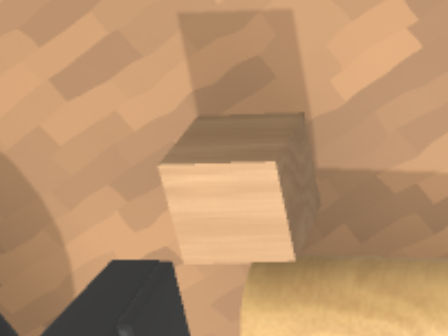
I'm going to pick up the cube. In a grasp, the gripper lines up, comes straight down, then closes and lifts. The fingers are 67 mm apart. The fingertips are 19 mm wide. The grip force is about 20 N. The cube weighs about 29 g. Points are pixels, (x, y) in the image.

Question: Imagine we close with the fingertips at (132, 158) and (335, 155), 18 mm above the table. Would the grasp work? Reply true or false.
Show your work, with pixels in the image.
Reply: Way in: clear.
The fingers overlap it by 19 mm from their tips.
Width at the pads: 36 mm
Once gripped, the pads press on it head-on.
Weight: about 29 g
Center of mass: (245, 186), 13 mm horizontally from the middle of where it's gripped
The pads can hold that.
Answer: true
